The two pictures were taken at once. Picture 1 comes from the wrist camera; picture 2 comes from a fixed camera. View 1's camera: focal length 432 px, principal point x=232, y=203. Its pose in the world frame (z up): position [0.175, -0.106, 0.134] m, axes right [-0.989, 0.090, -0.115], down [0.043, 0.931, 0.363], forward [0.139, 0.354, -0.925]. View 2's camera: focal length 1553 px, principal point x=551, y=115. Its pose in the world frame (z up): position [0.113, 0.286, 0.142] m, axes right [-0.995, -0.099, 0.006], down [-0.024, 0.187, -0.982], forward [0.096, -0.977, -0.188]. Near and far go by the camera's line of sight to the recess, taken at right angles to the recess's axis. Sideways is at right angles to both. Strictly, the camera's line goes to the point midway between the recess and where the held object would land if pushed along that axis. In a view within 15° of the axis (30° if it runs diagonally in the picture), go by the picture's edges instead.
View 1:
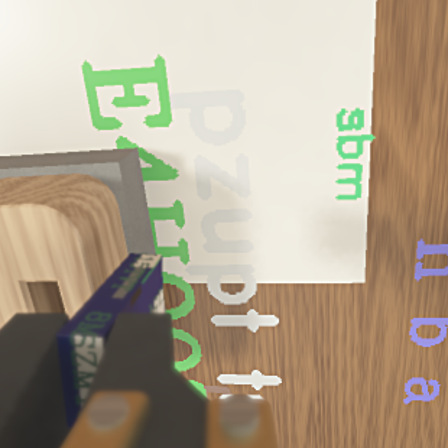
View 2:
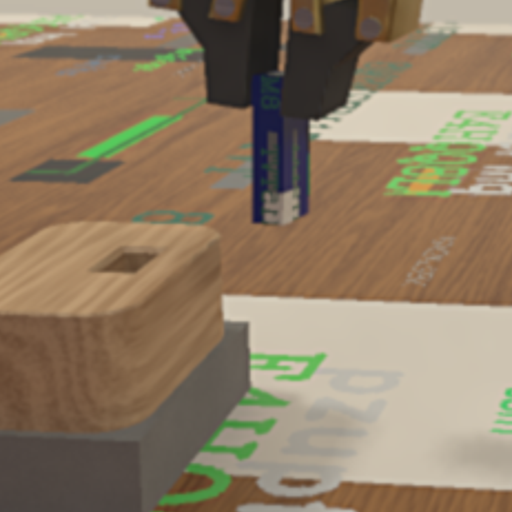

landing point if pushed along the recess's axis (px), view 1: x=156, y=272
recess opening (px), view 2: x=127, y=259
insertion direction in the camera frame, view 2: [-0.01, 0.98, 0.19]
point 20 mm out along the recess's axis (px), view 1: x=3, y=366
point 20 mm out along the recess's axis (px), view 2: x=123, y=172
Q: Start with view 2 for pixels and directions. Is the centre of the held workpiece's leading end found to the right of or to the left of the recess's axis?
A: right
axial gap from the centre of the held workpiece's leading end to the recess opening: 7.3 mm
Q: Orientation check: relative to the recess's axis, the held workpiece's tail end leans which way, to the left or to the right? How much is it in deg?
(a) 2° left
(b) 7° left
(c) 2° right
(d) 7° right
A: c
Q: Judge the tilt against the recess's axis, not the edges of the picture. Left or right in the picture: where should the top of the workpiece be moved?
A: Left
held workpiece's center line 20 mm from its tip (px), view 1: x=115, y=336
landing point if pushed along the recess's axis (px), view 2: x=282, y=249
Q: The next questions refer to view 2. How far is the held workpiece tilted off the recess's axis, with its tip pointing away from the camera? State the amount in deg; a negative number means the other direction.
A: -5
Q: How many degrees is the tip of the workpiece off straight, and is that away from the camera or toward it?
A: 5°, toward the camera
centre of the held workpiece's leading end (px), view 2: x=281, y=218
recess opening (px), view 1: x=47, y=314
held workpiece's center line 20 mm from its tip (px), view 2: x=281, y=132
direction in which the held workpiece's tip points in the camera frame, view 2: [-0.02, 1.00, 0.09]
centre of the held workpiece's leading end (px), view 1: x=147, y=288
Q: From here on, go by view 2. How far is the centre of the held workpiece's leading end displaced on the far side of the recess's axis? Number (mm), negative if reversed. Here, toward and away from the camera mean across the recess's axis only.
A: 1.1
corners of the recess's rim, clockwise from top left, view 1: x=23, y=284, x=55, y=283, x=71, y=342, x=41, y=342
